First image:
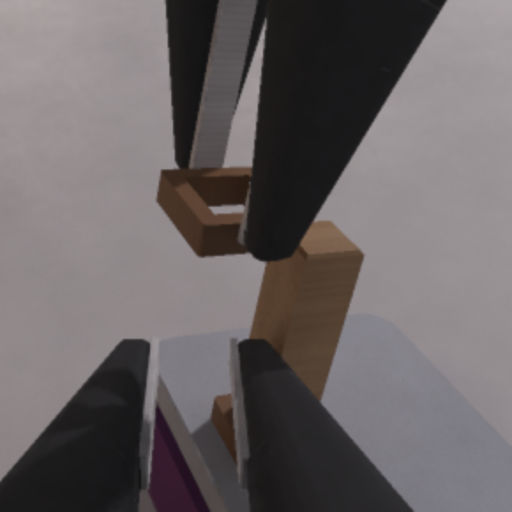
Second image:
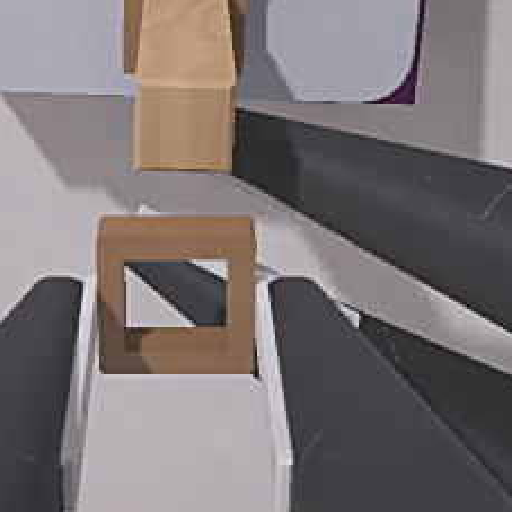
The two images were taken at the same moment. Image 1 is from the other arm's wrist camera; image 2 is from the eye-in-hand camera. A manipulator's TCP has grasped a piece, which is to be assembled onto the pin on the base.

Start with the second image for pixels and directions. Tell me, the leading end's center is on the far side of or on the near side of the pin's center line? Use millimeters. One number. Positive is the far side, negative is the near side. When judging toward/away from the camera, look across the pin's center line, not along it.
+18.9

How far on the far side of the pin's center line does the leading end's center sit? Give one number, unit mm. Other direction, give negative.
+18.9

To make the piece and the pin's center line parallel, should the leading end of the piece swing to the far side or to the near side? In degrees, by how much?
Near side, 1°

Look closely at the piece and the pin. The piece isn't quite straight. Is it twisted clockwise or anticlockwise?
anticlockwise

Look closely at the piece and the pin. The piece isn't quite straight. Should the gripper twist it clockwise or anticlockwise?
clockwise
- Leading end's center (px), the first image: (226, 224)
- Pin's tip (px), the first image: (319, 236)
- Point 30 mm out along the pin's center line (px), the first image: (362, 73)
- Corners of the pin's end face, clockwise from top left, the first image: (280, 223), (330, 220), (360, 249), (308, 254)
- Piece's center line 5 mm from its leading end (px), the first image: (231, 198)
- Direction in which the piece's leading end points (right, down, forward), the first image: [-0.17, 0.85, 0.50]
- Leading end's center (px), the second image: (176, 283)
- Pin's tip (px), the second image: (184, 128)
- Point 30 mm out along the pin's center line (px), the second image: (183, 247)
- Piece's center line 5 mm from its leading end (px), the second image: (176, 303)
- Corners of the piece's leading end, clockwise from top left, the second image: (98, 214), (254, 214), (250, 349), (101, 349)
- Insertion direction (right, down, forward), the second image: [0.01, -0.38, 0.92]
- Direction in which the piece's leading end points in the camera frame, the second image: [0.00, -0.36, 0.93]
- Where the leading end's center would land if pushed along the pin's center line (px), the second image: (176, 268)
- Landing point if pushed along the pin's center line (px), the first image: (222, 243)
